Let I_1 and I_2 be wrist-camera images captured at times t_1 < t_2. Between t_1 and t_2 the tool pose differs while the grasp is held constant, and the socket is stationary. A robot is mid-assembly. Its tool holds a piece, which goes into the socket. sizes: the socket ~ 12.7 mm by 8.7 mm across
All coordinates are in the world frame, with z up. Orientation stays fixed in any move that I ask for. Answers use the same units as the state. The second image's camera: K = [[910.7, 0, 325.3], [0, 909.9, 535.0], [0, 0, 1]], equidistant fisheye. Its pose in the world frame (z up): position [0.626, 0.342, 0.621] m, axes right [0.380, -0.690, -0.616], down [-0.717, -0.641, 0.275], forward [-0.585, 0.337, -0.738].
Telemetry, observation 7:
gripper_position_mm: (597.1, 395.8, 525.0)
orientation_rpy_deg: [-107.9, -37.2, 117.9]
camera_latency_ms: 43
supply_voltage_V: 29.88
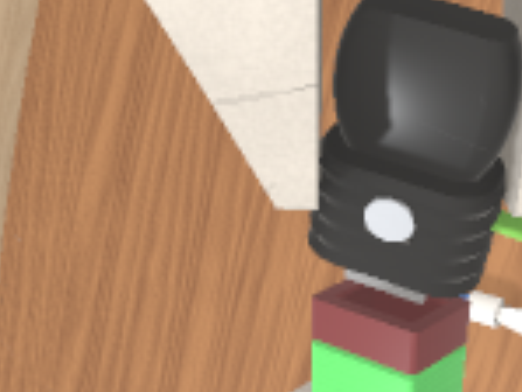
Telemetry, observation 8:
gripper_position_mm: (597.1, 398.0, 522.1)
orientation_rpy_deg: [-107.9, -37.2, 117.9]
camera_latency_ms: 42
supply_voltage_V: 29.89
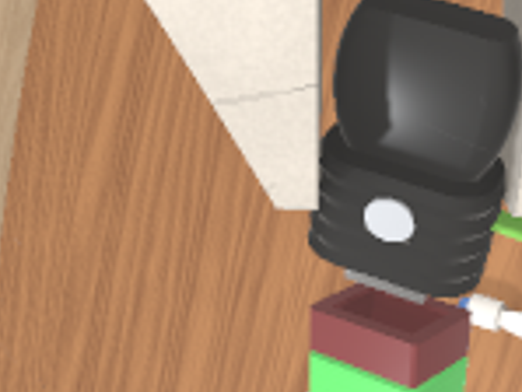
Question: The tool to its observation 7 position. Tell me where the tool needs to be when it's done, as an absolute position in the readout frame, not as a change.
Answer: (597.1, 395.8, 525.0)
